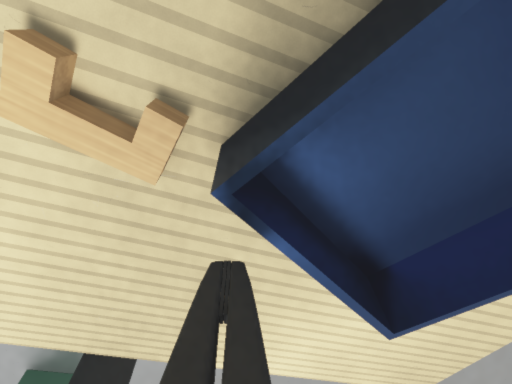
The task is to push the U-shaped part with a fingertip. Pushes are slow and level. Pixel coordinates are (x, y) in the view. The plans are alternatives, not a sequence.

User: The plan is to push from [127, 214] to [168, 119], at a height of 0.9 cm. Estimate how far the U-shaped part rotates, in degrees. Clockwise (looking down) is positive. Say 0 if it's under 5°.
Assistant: -42

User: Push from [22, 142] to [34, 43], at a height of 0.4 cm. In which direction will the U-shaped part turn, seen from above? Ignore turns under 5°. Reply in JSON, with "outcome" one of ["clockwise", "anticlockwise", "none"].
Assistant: {"outcome": "clockwise"}

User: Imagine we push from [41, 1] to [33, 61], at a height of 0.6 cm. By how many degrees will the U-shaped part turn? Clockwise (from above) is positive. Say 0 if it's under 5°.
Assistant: -16
